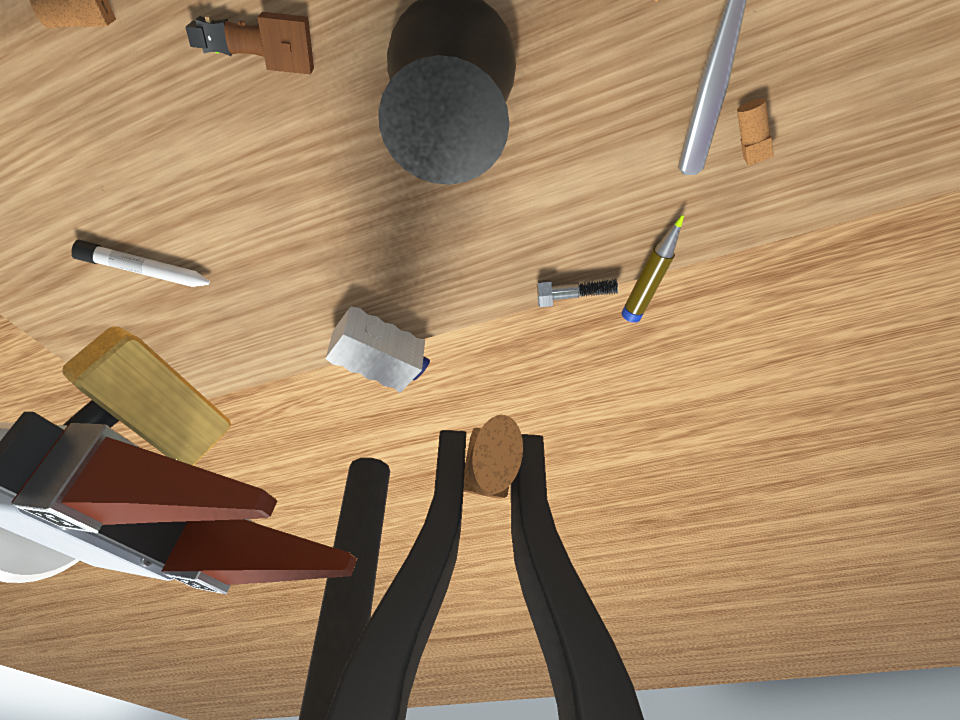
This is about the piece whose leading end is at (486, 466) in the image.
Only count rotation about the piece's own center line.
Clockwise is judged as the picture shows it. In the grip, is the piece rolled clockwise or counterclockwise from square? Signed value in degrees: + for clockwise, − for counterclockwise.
8
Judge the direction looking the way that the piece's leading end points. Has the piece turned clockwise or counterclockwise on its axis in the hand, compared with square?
clockwise
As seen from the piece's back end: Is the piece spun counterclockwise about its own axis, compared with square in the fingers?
no
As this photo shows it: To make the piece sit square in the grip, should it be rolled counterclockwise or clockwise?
counterclockwise
